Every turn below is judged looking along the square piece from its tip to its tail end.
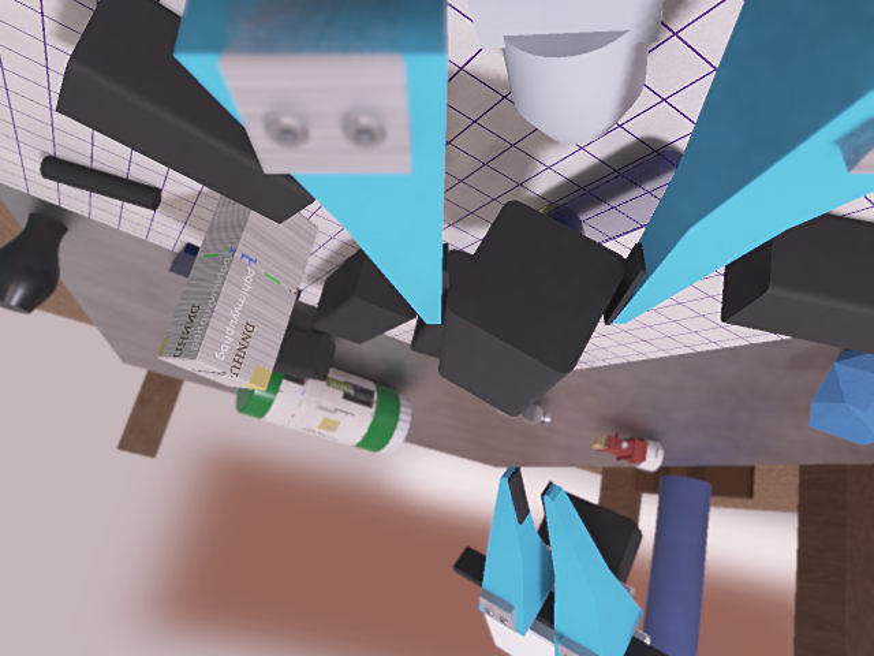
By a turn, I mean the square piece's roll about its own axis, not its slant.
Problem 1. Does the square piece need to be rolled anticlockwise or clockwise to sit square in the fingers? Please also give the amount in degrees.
Clockwise, 30°
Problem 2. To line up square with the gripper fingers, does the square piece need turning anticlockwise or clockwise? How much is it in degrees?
Clockwise, 30°
